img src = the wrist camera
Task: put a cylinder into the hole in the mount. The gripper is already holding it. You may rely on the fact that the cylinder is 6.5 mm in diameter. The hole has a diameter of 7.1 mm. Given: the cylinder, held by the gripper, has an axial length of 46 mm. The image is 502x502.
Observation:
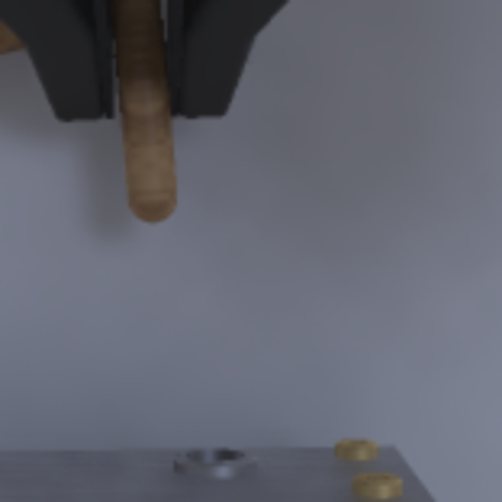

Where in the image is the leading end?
(154,222)
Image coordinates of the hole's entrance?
(215,455)
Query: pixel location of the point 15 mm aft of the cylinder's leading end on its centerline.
(144,105)
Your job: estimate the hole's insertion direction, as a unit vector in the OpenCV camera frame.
[0.03, 1.00, 0.07]
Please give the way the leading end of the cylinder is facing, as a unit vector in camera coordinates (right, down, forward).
[0.09, 0.99, 0.11]
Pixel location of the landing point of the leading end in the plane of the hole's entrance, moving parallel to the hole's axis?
(159,434)
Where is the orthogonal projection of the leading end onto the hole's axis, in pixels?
(210,223)
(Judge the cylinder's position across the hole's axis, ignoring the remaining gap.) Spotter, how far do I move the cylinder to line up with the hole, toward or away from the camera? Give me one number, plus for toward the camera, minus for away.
+13.9 mm
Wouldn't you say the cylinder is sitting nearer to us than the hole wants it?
No
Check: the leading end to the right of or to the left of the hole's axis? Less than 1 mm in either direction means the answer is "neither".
Left
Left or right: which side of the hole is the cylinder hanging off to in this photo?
left
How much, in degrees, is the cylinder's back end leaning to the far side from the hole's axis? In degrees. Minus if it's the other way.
-3
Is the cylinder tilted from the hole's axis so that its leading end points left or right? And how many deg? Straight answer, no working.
3° right
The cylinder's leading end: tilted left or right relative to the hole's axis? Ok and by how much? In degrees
3° right
